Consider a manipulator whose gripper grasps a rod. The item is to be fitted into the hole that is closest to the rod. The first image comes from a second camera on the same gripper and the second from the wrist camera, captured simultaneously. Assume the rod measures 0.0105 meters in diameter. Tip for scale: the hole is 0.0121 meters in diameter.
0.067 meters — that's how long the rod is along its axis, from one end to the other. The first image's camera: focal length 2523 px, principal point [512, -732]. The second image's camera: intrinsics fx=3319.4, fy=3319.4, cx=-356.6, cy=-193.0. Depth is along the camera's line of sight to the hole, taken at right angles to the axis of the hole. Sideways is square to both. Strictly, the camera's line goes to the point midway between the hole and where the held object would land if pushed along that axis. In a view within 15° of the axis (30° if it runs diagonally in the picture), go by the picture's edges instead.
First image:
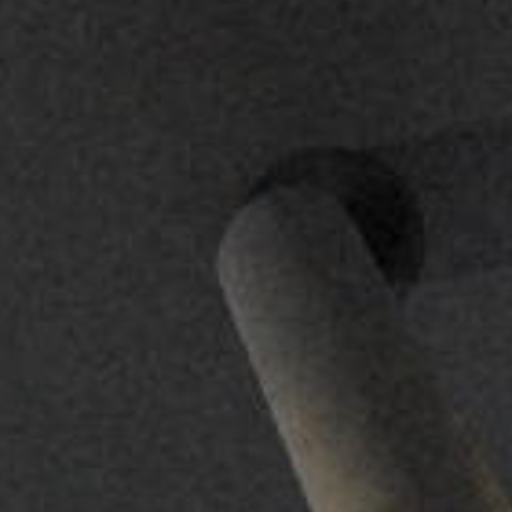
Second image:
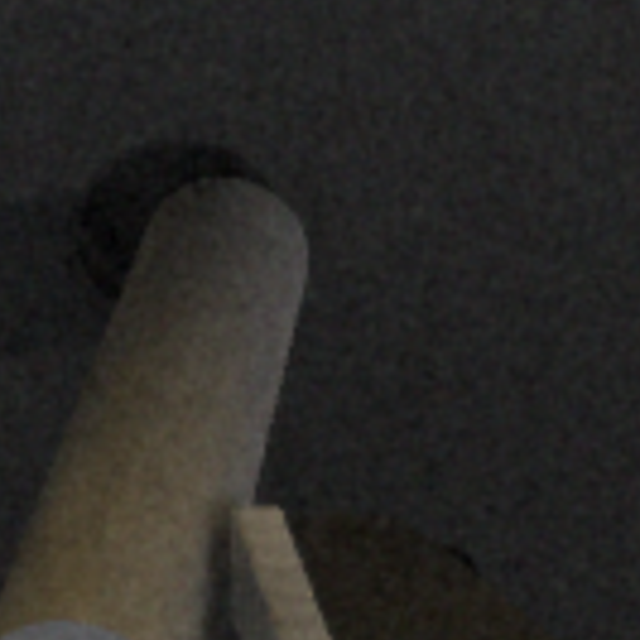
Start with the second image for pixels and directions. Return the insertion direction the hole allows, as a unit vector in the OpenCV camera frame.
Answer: [0.00, -0.28, 0.96]

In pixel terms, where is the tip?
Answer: [225, 255]

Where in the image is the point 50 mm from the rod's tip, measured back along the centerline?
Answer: [122, 575]

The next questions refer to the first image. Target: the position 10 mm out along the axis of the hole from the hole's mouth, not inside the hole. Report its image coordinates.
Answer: [321, 292]

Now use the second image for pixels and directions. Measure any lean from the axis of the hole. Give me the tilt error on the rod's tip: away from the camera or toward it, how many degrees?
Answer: Away from the camera, 10.2°

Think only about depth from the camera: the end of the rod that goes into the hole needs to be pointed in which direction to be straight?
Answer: Toward the camera

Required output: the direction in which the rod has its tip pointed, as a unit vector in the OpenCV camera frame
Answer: [0.27, -0.19, 0.94]

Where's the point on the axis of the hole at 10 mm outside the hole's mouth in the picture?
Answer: [198, 304]

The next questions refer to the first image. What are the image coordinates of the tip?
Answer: [288, 256]

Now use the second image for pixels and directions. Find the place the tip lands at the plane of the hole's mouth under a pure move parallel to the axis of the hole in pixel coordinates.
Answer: [219, 239]

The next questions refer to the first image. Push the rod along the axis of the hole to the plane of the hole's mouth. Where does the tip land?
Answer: [290, 243]

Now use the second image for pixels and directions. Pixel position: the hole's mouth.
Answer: [173, 240]

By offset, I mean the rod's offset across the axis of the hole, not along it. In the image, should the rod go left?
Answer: Yes

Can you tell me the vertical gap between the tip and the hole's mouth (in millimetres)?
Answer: 2.5 mm

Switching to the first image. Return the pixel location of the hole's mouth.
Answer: [330, 242]

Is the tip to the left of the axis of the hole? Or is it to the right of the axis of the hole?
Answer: Left

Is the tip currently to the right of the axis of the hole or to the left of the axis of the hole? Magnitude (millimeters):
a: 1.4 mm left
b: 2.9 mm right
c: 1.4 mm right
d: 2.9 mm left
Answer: d
